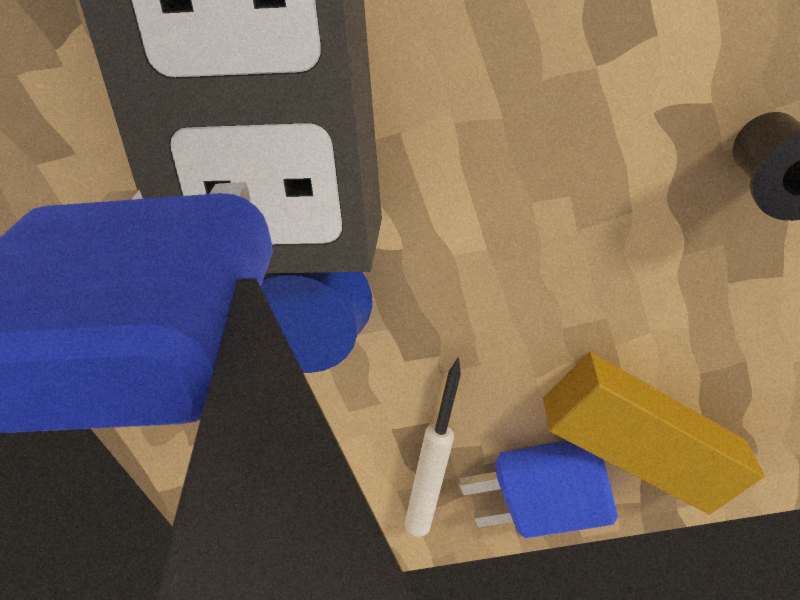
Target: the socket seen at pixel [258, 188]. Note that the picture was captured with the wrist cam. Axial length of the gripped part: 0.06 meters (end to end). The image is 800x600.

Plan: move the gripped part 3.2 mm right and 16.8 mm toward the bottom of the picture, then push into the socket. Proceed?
No. Tilt the gripped part's back end 3° left, pivoting on its leading end. Then make that move, and guide it straight in.
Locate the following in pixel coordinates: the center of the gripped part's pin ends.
[180, 194]
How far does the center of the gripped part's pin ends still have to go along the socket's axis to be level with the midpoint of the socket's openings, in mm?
41.6 mm
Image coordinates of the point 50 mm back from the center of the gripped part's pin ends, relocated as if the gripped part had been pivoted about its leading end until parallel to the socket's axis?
[54, 344]
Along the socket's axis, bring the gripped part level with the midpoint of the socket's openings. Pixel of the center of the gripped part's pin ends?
[237, 127]
